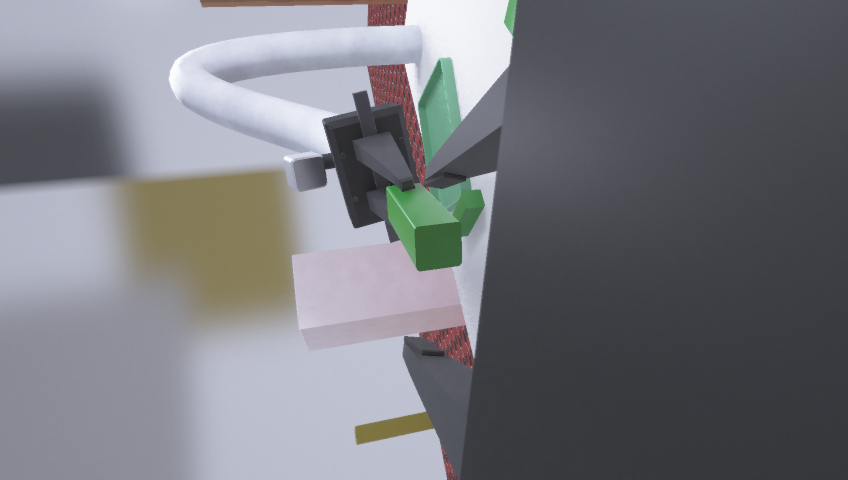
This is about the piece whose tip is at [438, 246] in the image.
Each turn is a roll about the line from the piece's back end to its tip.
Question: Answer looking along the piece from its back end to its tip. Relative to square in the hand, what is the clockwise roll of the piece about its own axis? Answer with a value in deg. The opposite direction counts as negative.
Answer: -9
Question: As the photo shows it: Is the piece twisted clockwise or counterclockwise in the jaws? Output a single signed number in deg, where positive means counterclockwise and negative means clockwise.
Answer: -9
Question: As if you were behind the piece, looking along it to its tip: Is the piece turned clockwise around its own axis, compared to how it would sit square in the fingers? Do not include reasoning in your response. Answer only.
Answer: no
